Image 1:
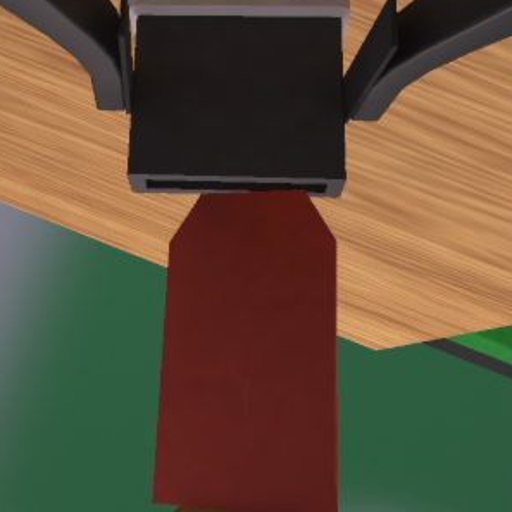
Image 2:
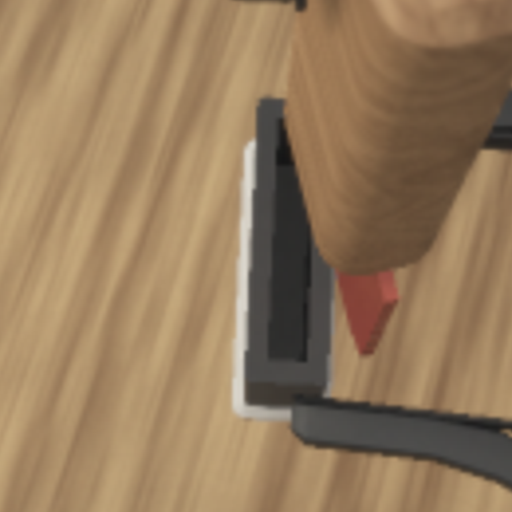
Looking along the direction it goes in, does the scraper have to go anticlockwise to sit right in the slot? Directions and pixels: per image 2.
No

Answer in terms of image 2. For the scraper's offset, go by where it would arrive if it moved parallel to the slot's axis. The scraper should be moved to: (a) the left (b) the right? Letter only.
a

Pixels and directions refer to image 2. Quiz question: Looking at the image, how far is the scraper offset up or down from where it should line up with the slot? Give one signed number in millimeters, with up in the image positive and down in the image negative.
-3.0 mm
